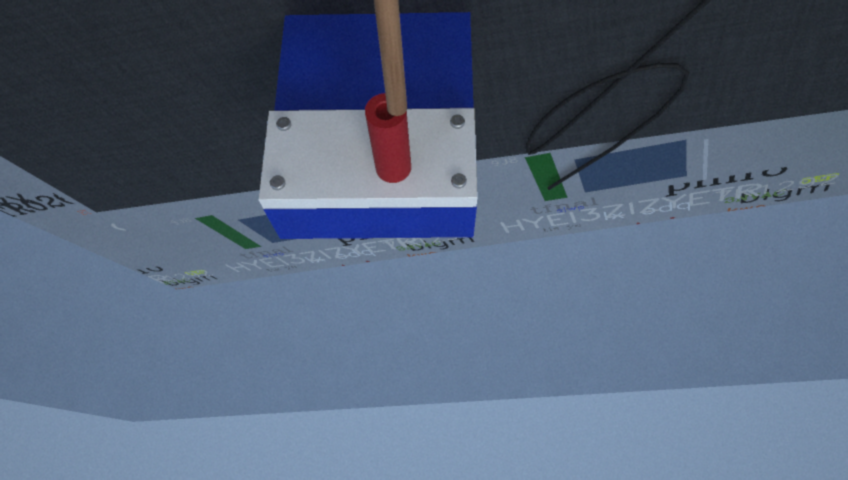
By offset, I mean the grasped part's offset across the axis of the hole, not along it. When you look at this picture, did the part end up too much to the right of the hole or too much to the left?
right
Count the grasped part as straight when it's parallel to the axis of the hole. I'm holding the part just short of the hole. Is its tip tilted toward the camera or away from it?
Toward the camera.
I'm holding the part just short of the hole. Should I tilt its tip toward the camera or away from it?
Away from the camera.
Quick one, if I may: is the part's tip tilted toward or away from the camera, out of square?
Toward
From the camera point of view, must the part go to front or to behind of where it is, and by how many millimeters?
To behind, 2.8 mm
